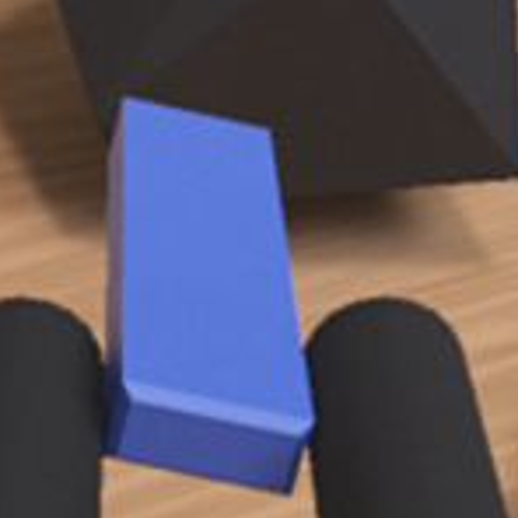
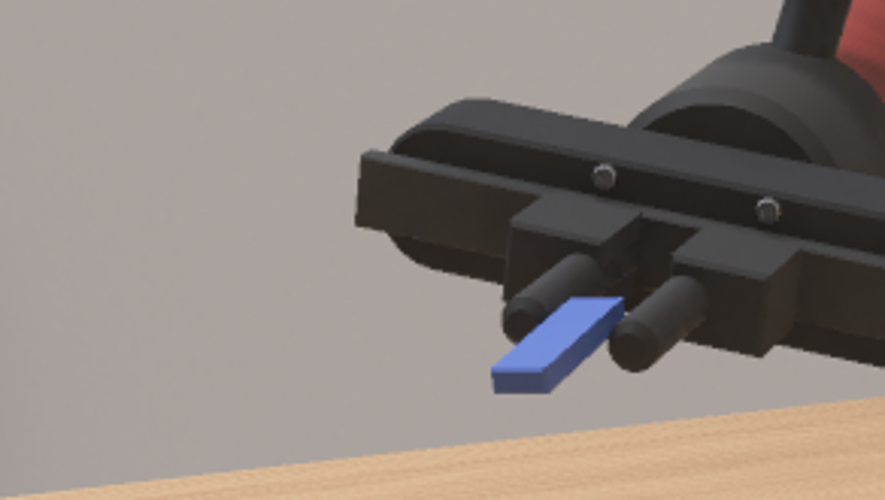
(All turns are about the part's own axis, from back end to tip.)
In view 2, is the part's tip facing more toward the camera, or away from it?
toward
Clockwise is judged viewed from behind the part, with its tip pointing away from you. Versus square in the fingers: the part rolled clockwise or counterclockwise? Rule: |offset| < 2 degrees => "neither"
clockwise
